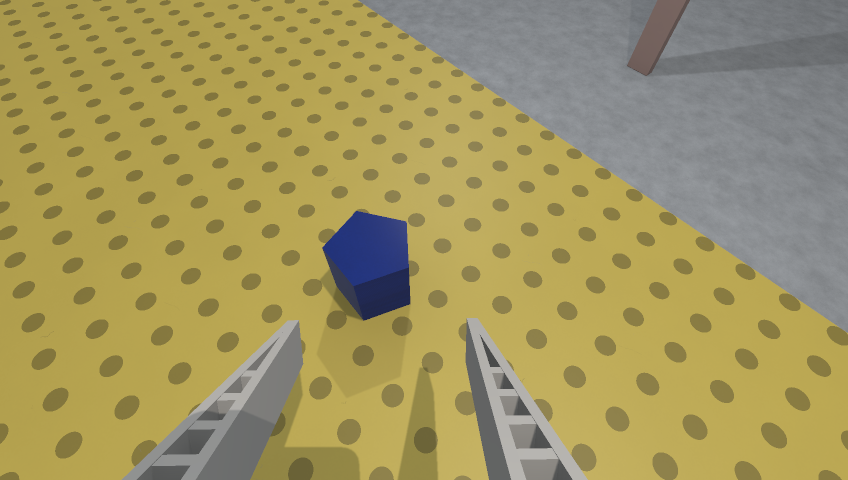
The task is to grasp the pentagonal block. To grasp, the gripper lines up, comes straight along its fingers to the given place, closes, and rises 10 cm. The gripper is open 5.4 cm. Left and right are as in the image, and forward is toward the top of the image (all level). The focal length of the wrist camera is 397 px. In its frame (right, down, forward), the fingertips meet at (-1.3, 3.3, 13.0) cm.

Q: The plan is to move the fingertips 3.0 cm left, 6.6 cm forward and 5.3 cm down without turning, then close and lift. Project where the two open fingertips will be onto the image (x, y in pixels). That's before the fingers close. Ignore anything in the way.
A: (290, 255) and (392, 254)

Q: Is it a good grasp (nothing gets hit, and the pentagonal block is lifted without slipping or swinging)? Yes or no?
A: No

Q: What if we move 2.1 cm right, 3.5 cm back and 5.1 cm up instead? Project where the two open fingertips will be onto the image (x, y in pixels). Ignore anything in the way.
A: (312, 436) and (624, 431)

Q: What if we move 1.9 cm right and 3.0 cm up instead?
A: (346, 303) and (549, 300)

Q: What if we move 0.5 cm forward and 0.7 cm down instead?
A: (308, 336) and (463, 334)
